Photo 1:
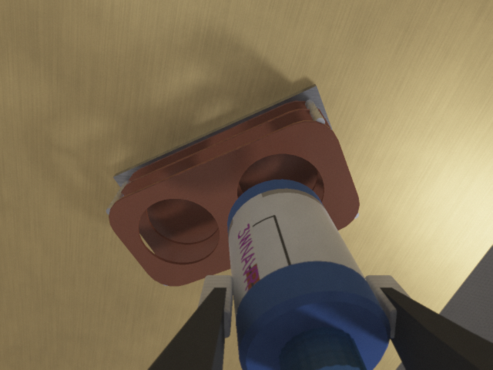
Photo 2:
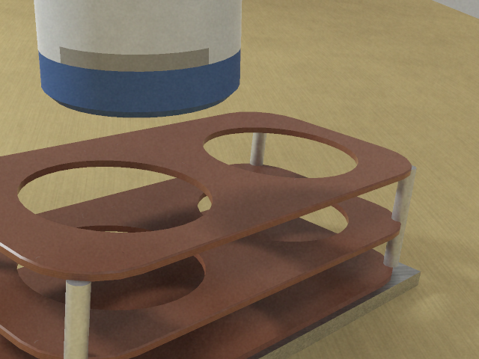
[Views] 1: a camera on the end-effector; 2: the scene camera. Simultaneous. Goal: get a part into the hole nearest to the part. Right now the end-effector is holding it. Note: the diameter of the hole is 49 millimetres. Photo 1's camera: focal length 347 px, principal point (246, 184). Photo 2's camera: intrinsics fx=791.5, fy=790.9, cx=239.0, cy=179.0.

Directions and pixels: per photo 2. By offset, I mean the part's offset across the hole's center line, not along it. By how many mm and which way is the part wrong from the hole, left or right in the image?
4.8 mm right
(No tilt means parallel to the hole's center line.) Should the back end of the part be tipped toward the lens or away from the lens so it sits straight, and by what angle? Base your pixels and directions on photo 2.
Away from the lens, 3°
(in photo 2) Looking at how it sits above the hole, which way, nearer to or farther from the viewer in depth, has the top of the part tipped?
Toward the viewer
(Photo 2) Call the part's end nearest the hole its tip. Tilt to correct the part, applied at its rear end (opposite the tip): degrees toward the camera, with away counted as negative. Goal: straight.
-3°
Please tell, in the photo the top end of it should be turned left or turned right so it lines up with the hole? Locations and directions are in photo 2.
right
